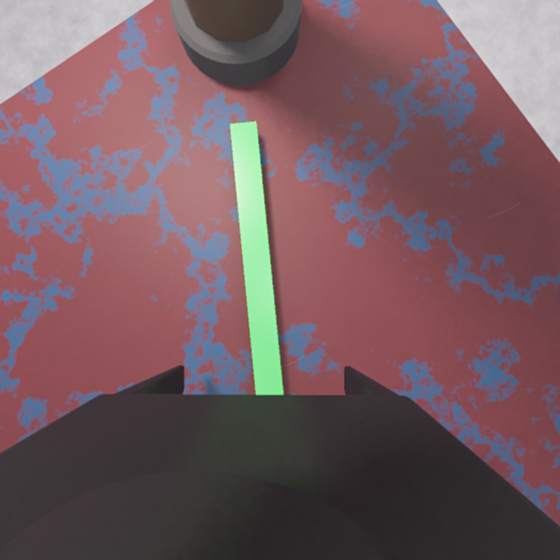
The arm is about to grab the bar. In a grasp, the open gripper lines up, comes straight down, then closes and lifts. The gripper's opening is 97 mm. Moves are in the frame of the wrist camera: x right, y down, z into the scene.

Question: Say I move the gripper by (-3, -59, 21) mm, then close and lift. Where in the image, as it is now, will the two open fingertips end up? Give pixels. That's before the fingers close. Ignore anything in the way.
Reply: (191, 282) and (331, 282)

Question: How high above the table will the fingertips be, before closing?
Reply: 6 mm

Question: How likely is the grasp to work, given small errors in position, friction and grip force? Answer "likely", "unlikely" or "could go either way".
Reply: likely

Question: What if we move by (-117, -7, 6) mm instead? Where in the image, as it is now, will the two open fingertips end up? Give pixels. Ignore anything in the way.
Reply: (2, 364) and (155, 364)

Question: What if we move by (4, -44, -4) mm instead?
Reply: (187, 307) and (352, 308)

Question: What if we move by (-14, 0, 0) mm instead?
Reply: (162, 378) and (321, 379)

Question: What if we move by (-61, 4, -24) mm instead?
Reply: (45, 405) and (235, 406)

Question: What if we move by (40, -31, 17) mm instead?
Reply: (253, 322) and (396, 322)
